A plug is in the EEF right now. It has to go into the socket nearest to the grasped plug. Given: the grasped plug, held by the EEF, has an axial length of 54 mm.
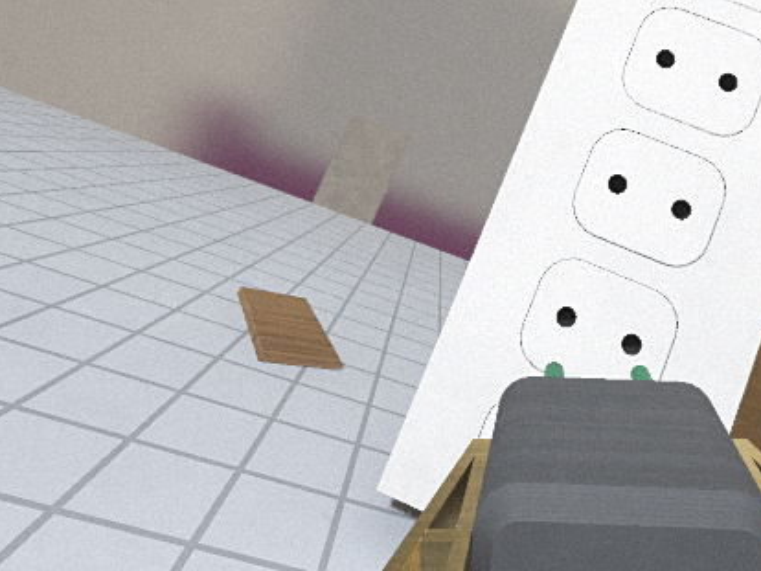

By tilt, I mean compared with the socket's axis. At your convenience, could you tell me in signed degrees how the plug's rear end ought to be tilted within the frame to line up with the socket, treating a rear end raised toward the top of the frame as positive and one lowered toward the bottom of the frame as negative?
+8°

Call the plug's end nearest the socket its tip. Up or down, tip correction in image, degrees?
Down 8°

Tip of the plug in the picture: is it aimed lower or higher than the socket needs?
higher

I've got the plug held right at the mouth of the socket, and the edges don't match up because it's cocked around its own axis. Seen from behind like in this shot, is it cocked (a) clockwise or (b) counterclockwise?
b

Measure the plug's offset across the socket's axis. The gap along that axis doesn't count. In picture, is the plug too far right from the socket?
No

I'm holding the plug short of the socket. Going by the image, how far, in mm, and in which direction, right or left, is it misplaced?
2.0 mm, left

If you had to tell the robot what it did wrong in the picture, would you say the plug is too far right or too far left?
I'd say it's too far left.

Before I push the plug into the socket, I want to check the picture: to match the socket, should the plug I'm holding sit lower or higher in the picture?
higher

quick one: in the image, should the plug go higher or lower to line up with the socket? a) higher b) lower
a

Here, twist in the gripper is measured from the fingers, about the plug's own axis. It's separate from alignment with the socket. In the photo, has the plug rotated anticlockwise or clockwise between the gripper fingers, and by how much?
It has rotated 2° clockwise between the fingers.

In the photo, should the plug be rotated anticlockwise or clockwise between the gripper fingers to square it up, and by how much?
It should be rotated 2° anticlockwise between the fingers.

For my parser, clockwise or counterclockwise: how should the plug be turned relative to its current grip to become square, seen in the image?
counterclockwise
